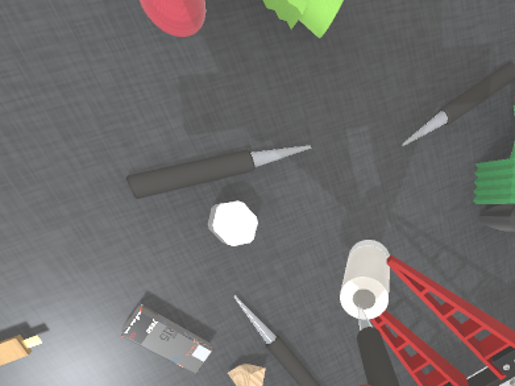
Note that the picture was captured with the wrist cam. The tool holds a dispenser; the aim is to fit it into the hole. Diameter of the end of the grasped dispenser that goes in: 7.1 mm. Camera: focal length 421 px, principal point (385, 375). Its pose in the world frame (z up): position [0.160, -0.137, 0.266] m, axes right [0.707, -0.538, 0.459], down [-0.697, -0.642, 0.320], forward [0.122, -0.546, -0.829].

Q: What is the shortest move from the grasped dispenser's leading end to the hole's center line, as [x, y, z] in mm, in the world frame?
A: [3.3, 1.5, 2.3]
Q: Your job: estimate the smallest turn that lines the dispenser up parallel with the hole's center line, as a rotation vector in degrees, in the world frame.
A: [1, -14, 1]
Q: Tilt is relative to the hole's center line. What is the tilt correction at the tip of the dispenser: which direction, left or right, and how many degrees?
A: Right, 10°
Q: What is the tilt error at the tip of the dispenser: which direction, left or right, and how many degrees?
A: Left, 10°
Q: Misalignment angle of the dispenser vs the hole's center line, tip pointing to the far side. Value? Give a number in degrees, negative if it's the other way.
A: 10
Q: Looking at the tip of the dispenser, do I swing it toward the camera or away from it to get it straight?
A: Toward
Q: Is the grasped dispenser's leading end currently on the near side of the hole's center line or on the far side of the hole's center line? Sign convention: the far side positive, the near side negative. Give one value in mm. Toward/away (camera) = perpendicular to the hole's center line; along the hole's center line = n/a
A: 3.8
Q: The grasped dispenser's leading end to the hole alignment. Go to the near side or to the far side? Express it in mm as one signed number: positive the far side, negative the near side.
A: -3.8
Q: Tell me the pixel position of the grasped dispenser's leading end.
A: (359, 305)
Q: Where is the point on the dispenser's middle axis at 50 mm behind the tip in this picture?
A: (374, 356)
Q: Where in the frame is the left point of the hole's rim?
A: (352, 297)
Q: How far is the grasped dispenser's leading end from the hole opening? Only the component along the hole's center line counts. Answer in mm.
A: 0.3 mm
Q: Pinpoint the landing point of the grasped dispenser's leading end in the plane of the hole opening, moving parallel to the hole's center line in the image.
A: (359, 305)
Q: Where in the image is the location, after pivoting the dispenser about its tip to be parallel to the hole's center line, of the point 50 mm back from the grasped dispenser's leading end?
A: (349, 372)
